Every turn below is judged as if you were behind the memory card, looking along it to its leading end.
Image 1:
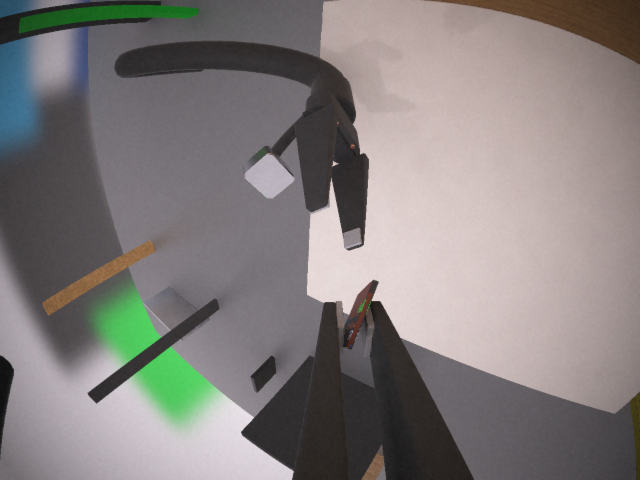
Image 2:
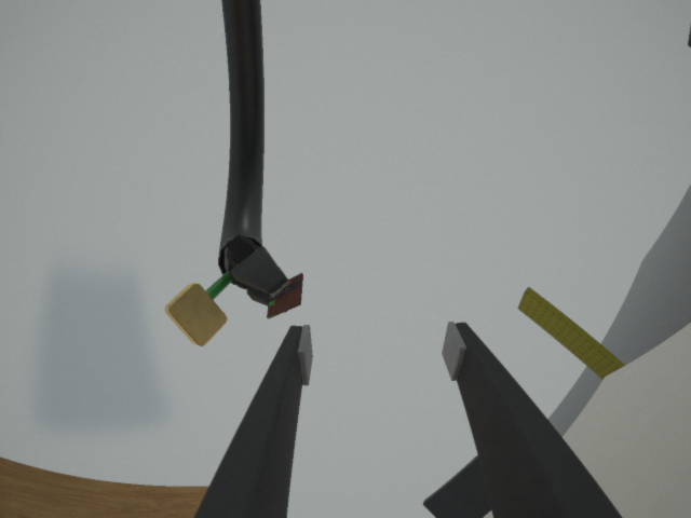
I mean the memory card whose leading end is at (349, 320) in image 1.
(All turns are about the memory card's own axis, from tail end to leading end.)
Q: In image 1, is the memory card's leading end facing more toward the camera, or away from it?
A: Away
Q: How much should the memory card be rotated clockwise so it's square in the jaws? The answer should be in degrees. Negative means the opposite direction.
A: -24
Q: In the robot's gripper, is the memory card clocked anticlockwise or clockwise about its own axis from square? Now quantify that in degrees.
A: Clockwise, 24°
